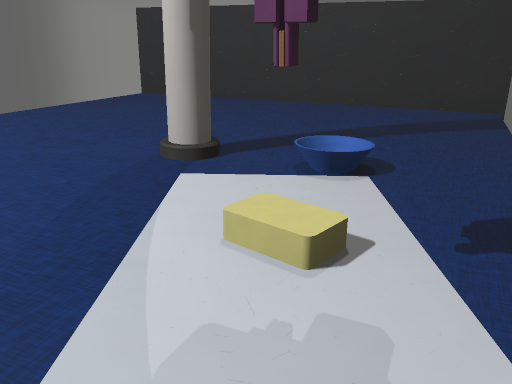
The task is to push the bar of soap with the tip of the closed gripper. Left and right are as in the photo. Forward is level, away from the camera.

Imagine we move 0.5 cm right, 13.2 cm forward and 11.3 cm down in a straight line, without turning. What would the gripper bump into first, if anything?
Nothing
